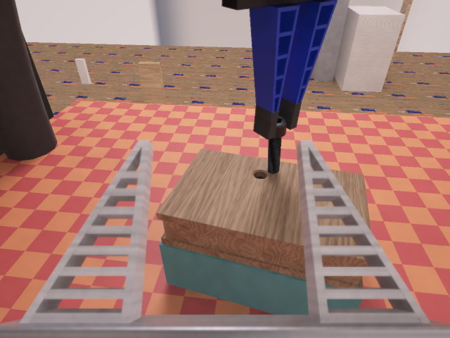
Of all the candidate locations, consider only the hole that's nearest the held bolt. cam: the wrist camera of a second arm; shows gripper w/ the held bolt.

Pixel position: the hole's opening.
(260, 174)
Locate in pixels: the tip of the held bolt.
(273, 170)
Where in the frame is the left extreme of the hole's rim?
(253, 173)
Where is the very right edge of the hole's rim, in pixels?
(266, 174)
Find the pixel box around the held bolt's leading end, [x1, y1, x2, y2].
[267, 166, 279, 174]
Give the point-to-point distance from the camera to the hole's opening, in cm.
28.4 cm
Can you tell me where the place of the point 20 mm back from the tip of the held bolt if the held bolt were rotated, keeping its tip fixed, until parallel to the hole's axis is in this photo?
(275, 152)
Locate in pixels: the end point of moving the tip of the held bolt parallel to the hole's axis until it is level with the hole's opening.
(273, 171)
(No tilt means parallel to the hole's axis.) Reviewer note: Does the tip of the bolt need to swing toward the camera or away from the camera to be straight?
The tip needs to swing 5° toward the camera.
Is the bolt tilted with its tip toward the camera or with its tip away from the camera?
It's tilted 5° with its tip away from the camera.
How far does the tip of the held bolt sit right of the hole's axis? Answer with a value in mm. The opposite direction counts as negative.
12.0
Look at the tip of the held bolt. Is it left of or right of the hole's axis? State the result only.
right
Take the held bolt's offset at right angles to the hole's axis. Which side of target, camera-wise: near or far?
Far.
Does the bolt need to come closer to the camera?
Yes.
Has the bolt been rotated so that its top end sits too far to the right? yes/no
no
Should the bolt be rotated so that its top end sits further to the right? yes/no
yes
